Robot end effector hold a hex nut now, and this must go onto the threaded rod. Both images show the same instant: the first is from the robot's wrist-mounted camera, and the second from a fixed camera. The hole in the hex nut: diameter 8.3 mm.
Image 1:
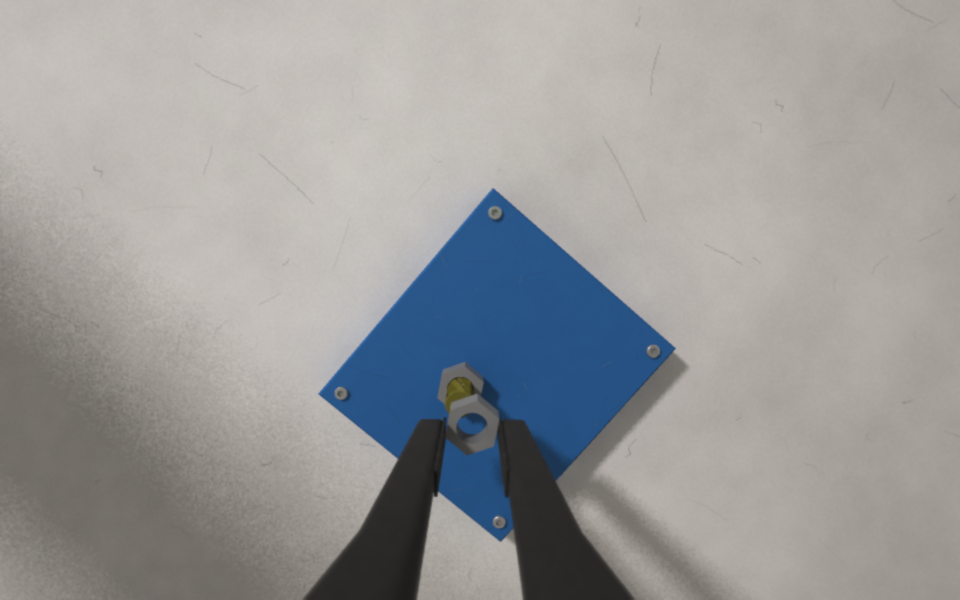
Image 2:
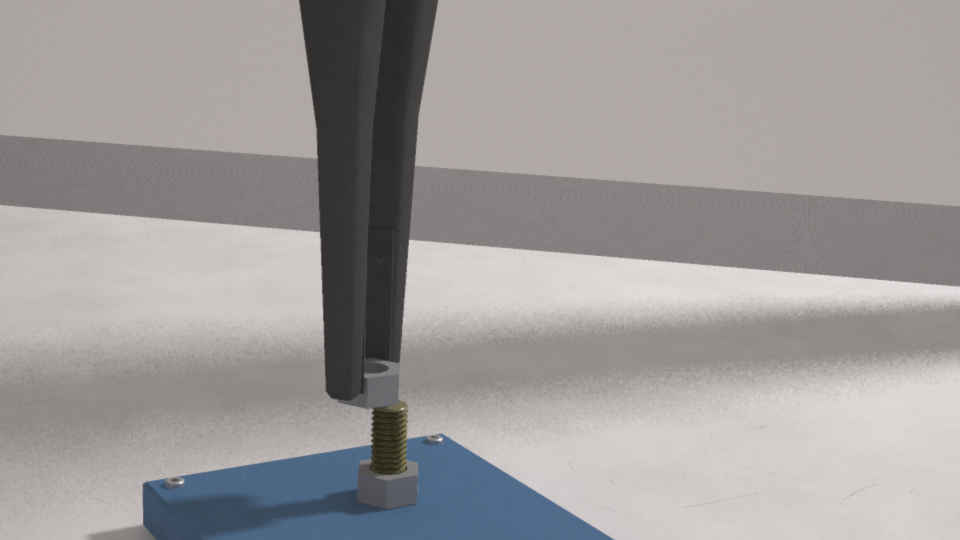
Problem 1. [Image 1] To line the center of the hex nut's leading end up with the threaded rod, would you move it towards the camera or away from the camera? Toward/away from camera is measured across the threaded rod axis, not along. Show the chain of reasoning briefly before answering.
Image 1: leading end at (472, 419), threaded rod at (459, 404)
Image 2: leading end at (368, 398), threaded rod at (390, 404)
Let g be the gap along the axis, d the offset away from image 1's camera, and s the offset to the right in image 1
s ≈ 3.8 mm
In image 1 it looks 3.6 mm out along the axis: 0.3 g + 0.95 d - 0.04 s = 3.6
In image 2 it looks 1.1 mm out along the axis: 0.95 g + 0.13 d - 0.29 s = 1.1
Solving: g = 1.9 mm, d = 3.4 mm
=> Towards
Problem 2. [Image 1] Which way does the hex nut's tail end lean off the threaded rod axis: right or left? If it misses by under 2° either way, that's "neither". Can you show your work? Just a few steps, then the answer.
Leading end at (472, 419)
10 mm back along its center line: (472, 432)
If it were straight, that would be at (472, 432)
The difference has a component of 0.0 px right
At about 3.98 px/mm, that's 0.0 / 3.98 = 0.0 mm
Its tail end leans asin(0.0 / 10) = 0° that way
=> neither
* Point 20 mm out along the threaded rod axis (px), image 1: (456, 430)
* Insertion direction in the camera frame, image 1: [-0.01, -0.10, 0.99]
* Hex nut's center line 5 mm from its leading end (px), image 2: (369, 376)
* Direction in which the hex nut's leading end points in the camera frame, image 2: [-0.04, 0.97, 0.22]
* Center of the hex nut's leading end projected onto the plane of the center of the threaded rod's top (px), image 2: (368, 407)
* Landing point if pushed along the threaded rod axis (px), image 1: (472, 417)
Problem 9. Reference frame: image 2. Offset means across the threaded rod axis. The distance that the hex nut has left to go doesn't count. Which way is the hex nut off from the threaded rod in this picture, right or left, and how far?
Left, 4.6 mm
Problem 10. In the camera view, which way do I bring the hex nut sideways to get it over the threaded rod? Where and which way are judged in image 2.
To the right
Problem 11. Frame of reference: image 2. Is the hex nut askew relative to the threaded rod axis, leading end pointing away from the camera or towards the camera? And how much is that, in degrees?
0°
